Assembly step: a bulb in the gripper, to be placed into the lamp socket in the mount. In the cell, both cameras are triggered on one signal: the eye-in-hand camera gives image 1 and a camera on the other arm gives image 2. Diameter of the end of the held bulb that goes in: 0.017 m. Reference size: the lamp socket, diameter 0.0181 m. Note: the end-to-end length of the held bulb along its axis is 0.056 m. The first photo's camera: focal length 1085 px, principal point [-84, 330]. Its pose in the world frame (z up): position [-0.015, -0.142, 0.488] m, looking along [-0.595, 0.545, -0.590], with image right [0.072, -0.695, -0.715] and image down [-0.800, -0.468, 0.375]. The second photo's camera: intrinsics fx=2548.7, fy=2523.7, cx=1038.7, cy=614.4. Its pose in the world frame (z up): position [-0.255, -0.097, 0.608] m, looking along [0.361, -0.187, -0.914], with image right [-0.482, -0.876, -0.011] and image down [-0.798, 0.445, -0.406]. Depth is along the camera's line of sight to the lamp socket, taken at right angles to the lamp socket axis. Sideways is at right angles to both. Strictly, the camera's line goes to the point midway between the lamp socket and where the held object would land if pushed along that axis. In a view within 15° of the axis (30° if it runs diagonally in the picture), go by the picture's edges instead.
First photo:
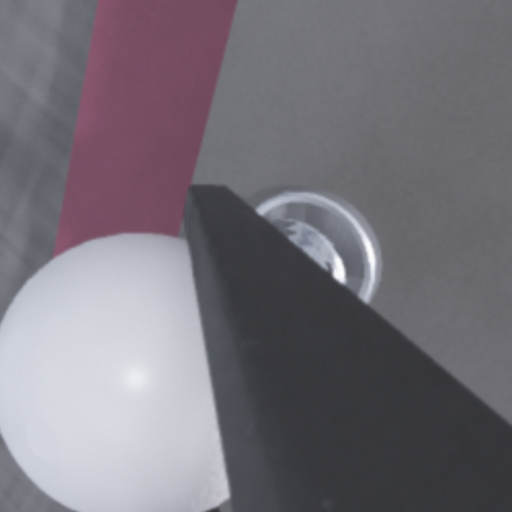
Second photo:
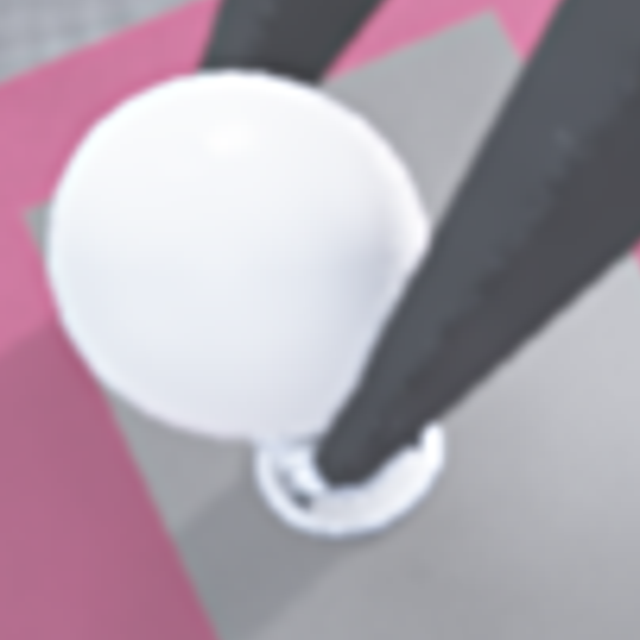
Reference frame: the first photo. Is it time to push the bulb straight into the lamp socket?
Yes. It's lined up and straight, so slide it straight in.
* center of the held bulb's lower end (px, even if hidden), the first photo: [293, 272]
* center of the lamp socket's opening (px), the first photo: [304, 261]
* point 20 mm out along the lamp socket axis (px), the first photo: [228, 311]
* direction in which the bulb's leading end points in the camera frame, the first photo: [0.71, -0.38, 0.59]
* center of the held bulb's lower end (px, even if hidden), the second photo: [342, 438]
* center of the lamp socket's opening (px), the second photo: [346, 449]
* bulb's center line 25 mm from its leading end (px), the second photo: [280, 325]
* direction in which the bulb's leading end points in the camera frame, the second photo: [0.01, 0.41, 0.91]
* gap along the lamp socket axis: 3.2 mm
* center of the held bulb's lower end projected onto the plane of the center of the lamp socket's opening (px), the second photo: [350, 451]
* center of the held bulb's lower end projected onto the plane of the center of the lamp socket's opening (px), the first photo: [304, 264]

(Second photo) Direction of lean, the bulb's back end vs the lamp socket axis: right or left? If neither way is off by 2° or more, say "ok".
ok
